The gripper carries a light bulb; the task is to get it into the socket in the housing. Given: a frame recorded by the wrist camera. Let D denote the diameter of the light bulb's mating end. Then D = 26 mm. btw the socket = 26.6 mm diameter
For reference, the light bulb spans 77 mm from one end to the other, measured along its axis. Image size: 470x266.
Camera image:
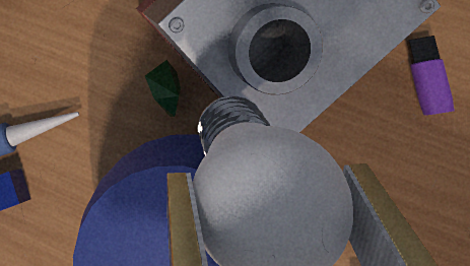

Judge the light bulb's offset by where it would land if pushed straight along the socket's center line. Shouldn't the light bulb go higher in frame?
Yes
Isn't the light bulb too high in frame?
No
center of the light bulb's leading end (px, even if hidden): (230, 125)
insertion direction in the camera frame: [-0.11, -0.20, 0.97]
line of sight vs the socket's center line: 25 degrees
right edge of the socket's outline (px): (310, 50)
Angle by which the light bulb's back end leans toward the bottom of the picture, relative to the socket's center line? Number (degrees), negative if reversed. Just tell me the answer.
6
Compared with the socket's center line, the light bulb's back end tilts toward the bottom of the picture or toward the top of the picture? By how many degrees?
6 degrees down
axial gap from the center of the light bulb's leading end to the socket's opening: 17.2 mm
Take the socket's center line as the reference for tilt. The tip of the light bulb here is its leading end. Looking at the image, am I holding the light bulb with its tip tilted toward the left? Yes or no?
No
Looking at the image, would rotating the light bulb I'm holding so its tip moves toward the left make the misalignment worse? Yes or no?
No
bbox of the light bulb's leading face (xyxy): [199, 97, 260, 152]
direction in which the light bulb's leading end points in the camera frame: [-0.01, -0.30, 0.95]
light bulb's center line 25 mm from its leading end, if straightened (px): (252, 148)
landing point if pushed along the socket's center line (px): (217, 112)
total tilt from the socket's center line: 8 degrees
